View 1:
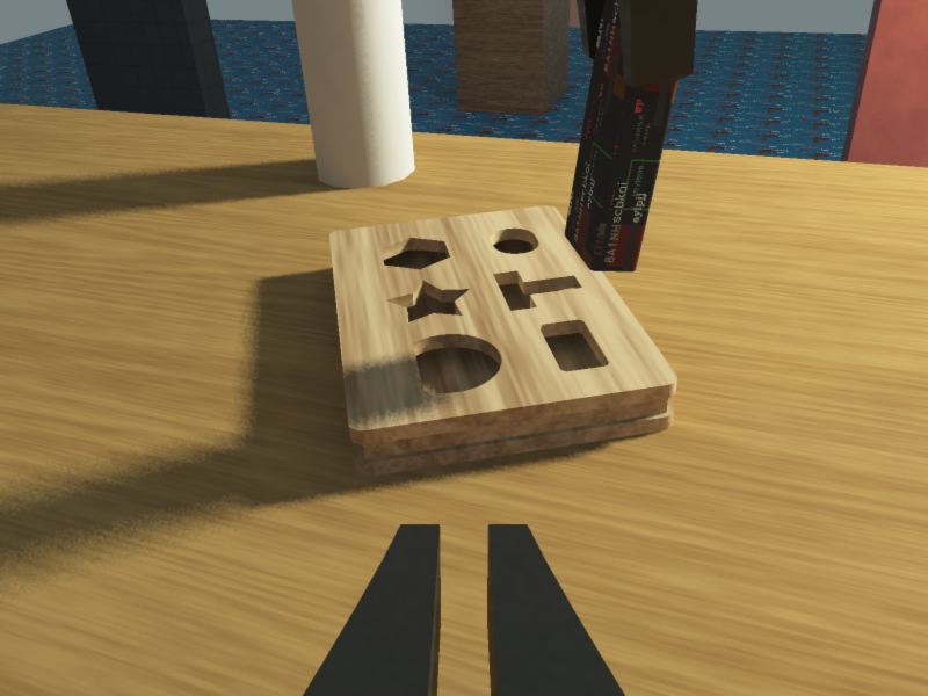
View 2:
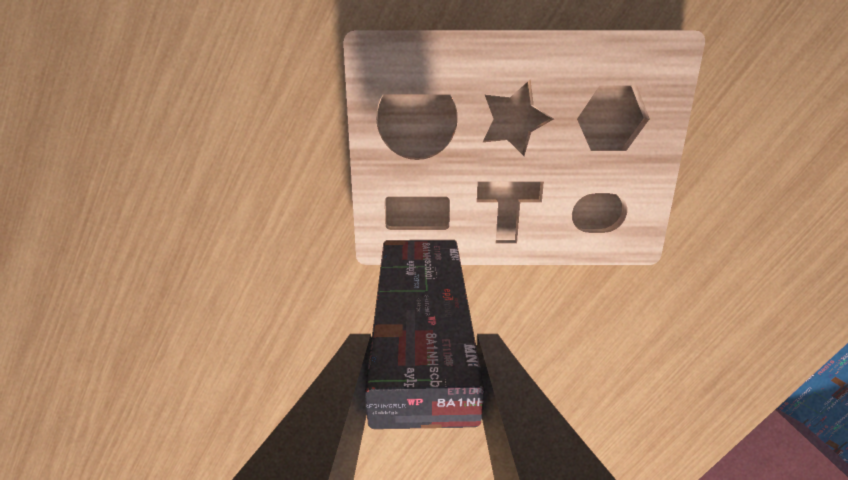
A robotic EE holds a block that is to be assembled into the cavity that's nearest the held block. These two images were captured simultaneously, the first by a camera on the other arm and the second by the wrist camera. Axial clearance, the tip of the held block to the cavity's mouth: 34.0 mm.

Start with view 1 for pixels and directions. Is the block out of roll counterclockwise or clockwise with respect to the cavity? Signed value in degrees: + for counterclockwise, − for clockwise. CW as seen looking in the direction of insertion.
0
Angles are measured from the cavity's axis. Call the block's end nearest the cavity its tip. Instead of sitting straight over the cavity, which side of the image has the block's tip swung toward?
Left
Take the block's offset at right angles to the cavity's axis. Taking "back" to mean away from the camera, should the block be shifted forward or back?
forward
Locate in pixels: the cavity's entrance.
(572,344)
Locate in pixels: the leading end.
(598,252)
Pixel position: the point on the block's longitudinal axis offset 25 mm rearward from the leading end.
(612,180)
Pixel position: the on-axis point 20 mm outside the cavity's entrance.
(574,294)
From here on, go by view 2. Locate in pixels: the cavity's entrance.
(417,213)
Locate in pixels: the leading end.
(420,255)
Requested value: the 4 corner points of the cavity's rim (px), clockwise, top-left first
(384,196), (450,196), (449,229), (385,229)
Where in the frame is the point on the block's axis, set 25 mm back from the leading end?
(421,290)
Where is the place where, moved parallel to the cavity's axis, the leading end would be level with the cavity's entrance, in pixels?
(420,230)
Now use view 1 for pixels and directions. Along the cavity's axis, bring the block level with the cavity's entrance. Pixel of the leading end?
(594,338)
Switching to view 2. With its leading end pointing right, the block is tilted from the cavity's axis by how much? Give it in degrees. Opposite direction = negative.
-2
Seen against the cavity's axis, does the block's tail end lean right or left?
right
